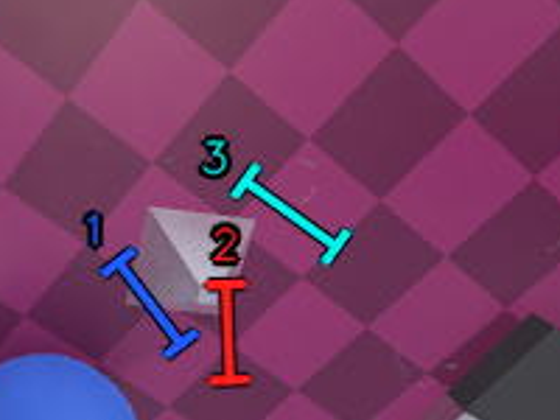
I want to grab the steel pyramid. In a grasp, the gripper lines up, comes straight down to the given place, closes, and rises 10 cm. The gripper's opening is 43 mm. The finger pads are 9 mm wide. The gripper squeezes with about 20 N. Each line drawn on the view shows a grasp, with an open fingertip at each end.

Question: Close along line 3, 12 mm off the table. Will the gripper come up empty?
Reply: Yes.
